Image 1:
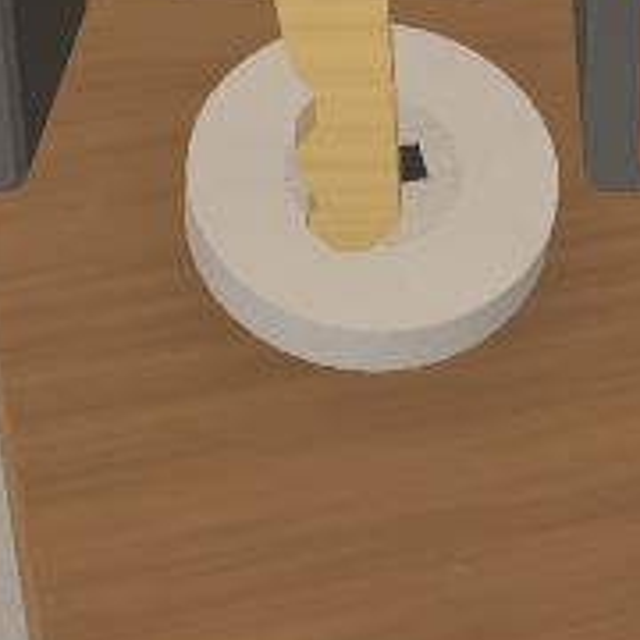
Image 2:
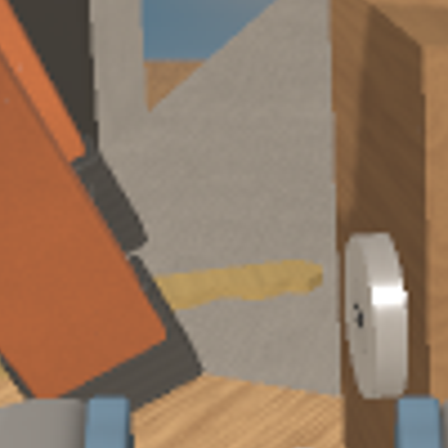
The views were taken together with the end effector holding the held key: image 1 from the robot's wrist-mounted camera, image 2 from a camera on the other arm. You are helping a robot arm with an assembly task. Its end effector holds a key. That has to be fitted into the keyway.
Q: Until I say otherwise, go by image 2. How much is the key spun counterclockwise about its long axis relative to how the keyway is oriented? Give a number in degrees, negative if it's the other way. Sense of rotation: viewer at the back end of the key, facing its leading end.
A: -15.5
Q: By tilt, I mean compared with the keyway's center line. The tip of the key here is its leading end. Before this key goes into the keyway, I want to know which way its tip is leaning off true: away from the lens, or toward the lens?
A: Away from the lens
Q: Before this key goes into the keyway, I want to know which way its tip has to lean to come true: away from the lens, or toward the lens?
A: Toward the lens
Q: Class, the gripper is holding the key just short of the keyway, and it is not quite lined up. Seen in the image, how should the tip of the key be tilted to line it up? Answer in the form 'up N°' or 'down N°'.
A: down 2.3°
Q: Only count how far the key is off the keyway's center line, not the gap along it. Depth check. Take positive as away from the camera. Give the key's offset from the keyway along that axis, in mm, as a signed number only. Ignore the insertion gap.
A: -7
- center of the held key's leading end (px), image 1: (352, 235)
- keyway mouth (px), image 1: (374, 168)
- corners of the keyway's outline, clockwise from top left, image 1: (319, 158), (418, 142), (429, 178), (329, 195)
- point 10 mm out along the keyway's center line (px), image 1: (386, 81)
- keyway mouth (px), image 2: (359, 317)
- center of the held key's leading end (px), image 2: (321, 274)
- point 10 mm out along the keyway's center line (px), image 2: (296, 322)
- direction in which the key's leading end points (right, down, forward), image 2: [0.96, -0.11, 0.25]
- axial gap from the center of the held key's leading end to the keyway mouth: 7 mm
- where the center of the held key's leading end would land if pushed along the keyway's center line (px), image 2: (363, 270)
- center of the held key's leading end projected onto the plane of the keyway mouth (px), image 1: (344, 289)
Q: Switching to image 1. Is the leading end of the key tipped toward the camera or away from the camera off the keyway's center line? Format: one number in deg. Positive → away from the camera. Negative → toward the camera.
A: 2.4
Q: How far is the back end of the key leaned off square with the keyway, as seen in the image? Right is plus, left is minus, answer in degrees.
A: -6.6°
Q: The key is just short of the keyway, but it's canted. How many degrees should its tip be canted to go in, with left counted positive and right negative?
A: +6.6°
